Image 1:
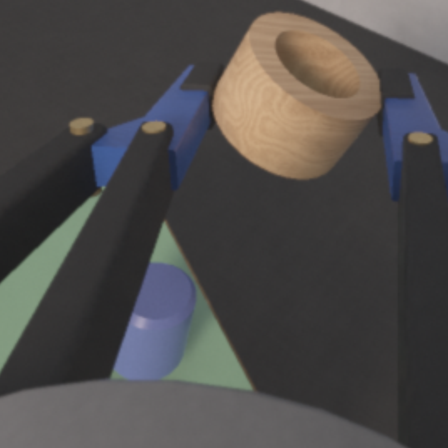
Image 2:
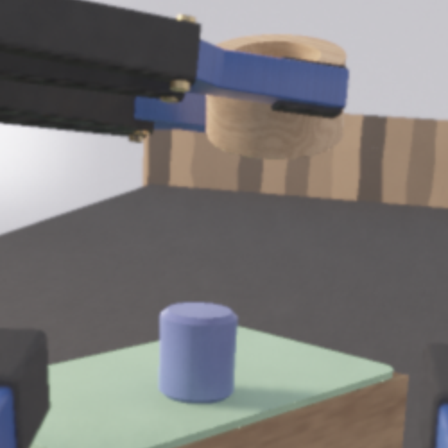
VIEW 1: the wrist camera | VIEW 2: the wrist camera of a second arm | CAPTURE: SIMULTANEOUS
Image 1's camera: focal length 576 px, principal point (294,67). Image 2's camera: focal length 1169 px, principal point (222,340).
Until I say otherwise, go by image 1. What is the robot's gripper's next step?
Swing the grasped spacer's top 15.0° left and 7.5° away from the camera, pivoting on its leading end. Shift the grasped spacer 22 mm left and 14 mm towards the camera. Then guide it straight on.
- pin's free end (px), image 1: (156,289)
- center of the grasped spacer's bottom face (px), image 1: (277,122)
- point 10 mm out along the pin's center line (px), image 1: (161,264)
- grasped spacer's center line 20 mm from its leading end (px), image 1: (314,68)
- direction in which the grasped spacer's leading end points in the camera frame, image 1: [-0.47, 0.71, 0.53]
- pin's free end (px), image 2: (199,310)
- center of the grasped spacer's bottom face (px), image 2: (275,133)
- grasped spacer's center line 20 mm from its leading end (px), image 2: (275,61)
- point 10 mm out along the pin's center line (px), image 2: (201,277)
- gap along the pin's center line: 54 mm
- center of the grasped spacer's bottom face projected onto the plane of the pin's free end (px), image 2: (264,327)
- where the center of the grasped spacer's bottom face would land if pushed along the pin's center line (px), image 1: (238,266)
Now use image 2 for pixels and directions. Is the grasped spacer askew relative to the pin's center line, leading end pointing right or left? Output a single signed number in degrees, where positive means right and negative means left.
3.1
